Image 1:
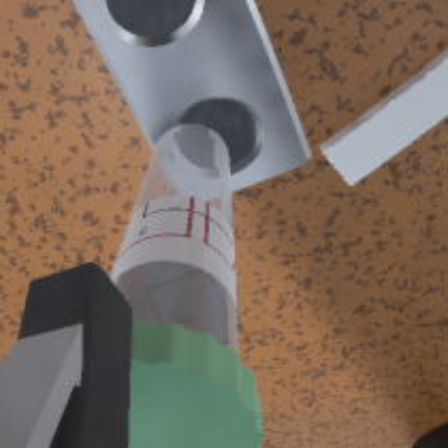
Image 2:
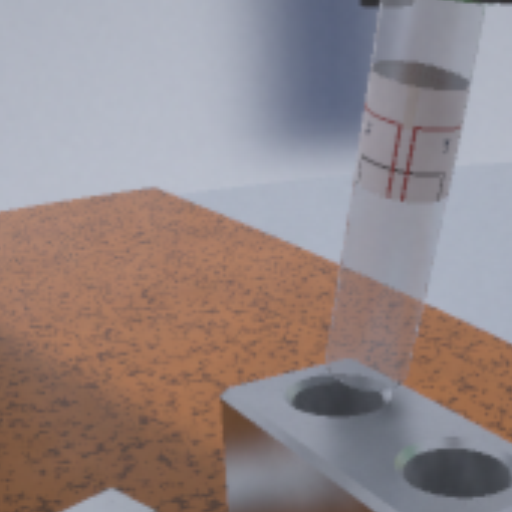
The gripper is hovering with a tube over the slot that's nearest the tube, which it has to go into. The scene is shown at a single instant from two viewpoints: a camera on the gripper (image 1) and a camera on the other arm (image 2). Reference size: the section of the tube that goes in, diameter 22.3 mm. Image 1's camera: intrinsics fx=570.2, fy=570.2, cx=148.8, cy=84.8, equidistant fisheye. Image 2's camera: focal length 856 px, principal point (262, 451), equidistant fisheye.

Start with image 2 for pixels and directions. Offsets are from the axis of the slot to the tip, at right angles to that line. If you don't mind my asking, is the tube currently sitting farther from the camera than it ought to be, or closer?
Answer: farther
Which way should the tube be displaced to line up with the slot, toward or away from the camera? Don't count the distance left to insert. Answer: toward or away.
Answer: toward
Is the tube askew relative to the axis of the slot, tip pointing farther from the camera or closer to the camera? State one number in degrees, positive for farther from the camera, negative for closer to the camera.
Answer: +13
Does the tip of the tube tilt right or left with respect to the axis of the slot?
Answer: left
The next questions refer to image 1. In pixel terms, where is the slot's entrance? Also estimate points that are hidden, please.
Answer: (217, 139)
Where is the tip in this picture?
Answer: (191, 159)
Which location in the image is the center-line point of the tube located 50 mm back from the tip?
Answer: (180, 237)
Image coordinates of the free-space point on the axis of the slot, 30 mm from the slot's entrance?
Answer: (229, 201)
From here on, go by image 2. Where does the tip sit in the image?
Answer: (366, 368)
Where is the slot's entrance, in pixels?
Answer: (338, 394)
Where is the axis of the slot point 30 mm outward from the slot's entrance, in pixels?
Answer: (336, 283)
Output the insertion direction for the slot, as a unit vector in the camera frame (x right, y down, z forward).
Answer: [0.05, 0.89, 0.46]
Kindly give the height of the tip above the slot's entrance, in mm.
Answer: 5.2 mm
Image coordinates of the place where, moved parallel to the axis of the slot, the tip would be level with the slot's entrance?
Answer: (366, 386)
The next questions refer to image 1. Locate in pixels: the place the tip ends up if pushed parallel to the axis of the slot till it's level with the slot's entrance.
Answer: (189, 149)
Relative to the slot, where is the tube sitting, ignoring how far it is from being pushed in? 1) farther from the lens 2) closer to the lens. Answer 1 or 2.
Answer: 1
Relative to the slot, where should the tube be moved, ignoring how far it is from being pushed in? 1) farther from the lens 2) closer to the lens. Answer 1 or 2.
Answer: 2
